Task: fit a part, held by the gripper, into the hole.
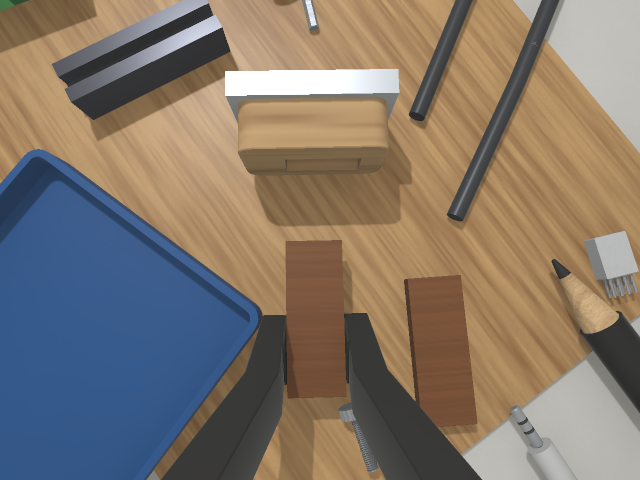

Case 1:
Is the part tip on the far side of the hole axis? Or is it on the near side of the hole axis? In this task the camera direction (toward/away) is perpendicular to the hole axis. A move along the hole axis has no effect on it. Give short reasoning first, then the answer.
Leading end at (313, 241), hole at (322, 164)
Gap along the axis ≈ 24.8 mm
Pushed straight in, it lands at (312, 166)
Its miss has a component of 1.7 px to the far side
Scale that way ≈ 0.9 px/mm
Offset = 1.7 / 0.9 = 1.9 mm
=> Far side
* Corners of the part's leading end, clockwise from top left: (285, 241), (342, 239), (340, 242), (286, 243)
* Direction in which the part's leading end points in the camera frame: [-0.02, -0.99, 0.13]
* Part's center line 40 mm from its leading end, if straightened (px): (316, 369)
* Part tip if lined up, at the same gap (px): (324, 240)
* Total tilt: 0 degrees
